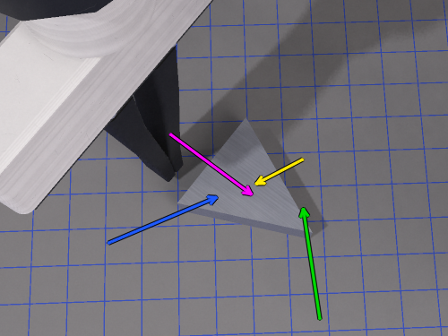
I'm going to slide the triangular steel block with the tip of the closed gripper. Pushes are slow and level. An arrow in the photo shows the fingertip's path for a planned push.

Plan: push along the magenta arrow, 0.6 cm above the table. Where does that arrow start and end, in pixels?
From [170, 134] to [251, 194]

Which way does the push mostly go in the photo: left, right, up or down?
right

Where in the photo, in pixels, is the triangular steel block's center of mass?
[245, 187]

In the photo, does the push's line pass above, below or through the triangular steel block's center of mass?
Through it

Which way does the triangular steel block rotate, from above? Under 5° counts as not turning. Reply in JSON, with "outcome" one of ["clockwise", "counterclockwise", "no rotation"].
{"outcome": "no rotation"}
